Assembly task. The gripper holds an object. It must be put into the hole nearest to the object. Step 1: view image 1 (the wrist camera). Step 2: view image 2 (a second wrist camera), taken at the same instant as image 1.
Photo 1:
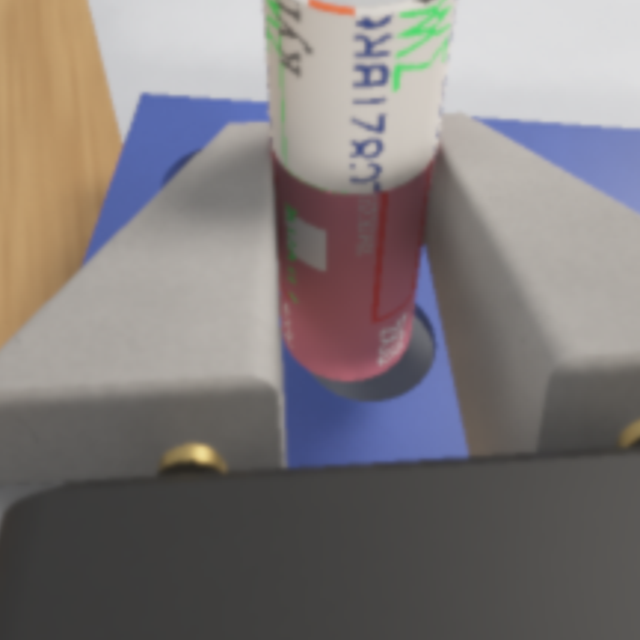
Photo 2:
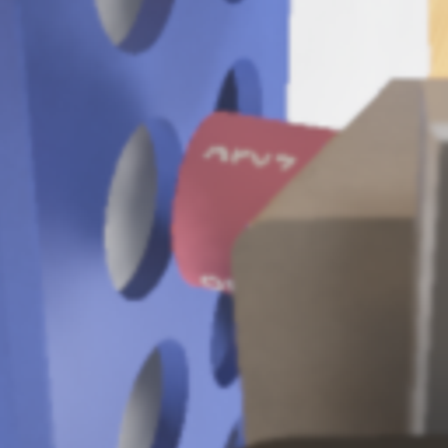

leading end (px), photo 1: x=346, y=324
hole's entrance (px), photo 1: x=368, y=340
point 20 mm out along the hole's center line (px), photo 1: x=373, y=270
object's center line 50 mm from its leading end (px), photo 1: x=355, y=94
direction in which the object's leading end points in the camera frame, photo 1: [0.01, 0.65, 0.76]
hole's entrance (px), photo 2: x=148, y=209
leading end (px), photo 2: x=205, y=198
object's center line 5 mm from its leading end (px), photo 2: x=245, y=204
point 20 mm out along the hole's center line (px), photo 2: x=303, y=233
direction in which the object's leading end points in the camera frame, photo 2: [-0.98, -0.15, 0.16]
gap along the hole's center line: 9 mm
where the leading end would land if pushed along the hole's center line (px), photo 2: x=138, y=188
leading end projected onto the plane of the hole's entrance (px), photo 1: x=344, y=352
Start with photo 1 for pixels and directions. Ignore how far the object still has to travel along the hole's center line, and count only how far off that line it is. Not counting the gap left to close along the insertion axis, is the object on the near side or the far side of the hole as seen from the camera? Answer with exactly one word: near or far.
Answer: near
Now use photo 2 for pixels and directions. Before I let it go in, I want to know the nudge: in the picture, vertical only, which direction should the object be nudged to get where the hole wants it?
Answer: Down
